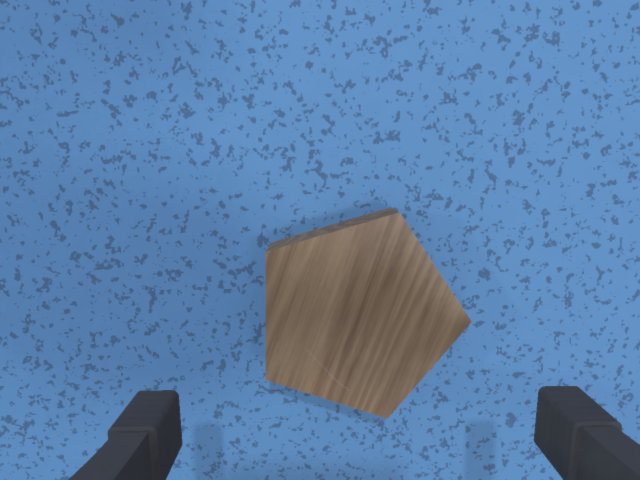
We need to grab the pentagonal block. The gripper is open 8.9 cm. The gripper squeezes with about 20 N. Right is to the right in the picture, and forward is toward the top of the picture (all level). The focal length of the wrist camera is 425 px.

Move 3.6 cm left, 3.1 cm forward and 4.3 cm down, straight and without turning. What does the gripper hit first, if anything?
The pentagonal block

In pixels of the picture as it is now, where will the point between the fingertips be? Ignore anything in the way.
(241, 259)
